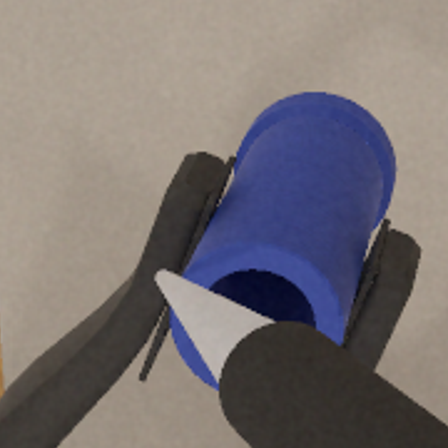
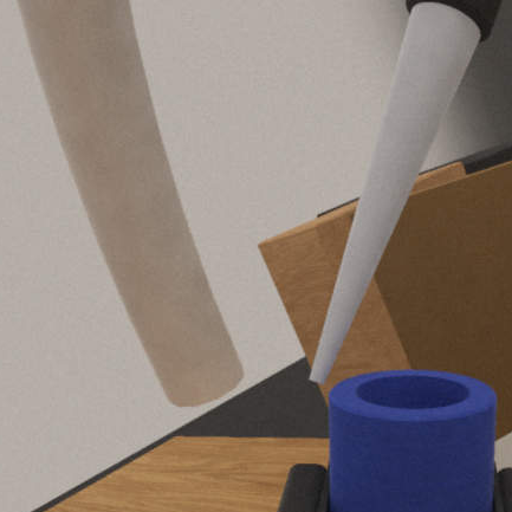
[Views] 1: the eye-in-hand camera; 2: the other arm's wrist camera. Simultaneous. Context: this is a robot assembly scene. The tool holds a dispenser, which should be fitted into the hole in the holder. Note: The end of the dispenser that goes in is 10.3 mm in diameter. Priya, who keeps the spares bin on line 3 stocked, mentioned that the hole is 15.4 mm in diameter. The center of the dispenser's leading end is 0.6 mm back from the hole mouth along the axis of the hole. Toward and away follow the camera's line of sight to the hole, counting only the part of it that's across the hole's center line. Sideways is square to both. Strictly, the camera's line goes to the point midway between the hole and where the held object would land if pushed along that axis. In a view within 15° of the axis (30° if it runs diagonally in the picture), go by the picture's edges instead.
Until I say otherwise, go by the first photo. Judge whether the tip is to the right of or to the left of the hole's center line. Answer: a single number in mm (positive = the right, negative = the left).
-13.1

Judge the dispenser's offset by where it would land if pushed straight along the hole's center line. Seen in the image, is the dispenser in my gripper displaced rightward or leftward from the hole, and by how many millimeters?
Leftward, 13.1 mm

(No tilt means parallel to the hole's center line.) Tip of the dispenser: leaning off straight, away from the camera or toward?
Away

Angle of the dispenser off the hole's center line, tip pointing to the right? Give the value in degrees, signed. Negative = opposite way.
-17

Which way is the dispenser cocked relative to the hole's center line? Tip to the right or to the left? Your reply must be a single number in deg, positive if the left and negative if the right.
17

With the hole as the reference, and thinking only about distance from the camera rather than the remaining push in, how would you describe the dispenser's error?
Closer to the camera than the target

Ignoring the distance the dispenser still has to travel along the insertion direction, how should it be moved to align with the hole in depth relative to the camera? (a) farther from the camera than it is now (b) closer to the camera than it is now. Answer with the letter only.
a

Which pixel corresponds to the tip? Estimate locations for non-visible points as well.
[163, 277]

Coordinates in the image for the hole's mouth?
[256, 324]

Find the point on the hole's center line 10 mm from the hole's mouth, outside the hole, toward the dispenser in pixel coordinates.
[243, 357]

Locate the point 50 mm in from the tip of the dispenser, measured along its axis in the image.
[269, 373]

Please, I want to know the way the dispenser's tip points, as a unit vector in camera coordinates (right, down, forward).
[-0.40, -0.16, 0.90]

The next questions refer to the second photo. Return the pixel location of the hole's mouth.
[413, 391]

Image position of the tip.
[316, 382]

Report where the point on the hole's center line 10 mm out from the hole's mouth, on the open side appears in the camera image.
[414, 317]

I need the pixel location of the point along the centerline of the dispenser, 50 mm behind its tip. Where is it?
[437, 47]

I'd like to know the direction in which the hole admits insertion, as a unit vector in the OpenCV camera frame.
[-0.02, 0.97, 0.25]

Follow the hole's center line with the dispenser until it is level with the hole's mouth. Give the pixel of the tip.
[316, 386]

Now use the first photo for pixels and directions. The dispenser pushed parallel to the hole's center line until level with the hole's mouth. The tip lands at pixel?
[164, 276]
